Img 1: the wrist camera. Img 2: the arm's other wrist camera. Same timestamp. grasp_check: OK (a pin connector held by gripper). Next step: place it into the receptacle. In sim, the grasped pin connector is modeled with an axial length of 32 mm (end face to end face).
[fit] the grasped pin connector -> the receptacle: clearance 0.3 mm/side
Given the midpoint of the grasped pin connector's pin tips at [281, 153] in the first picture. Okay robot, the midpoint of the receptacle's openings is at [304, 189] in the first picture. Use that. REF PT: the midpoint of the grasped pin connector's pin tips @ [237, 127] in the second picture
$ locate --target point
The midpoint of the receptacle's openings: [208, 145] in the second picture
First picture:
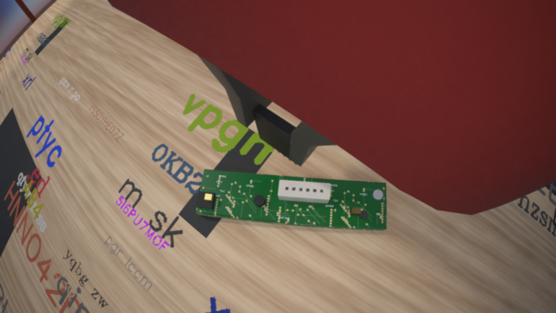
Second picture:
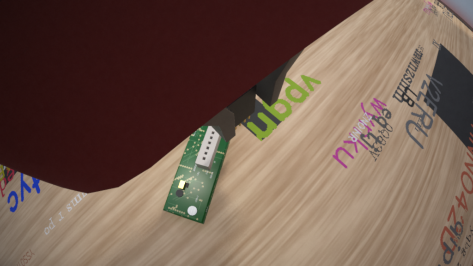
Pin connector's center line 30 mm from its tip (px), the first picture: [277, 124]
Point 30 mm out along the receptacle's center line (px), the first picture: [306, 168]
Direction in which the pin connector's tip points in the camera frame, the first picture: [0.07, 0.37, 0.92]
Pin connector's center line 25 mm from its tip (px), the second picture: [236, 103]
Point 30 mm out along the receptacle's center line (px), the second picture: [201, 121]
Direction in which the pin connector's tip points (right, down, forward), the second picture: [0.03, 0.43, 0.90]
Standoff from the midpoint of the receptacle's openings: 8.6 mm
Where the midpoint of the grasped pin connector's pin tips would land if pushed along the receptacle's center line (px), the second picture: [237, 133]
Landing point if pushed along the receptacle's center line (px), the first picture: [282, 160]
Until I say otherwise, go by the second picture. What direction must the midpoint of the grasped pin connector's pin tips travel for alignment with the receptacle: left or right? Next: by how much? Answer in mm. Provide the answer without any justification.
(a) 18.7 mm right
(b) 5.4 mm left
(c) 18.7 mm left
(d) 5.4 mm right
c
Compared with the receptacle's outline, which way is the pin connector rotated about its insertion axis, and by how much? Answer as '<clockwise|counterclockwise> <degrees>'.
clockwise 32.7
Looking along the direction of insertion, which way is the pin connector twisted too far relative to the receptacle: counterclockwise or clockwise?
clockwise
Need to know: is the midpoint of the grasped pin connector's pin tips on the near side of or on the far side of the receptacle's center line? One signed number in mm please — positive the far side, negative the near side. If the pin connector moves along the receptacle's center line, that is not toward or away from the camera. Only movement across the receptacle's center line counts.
5.1
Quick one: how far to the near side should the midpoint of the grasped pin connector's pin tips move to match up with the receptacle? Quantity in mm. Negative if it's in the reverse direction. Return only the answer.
5.1
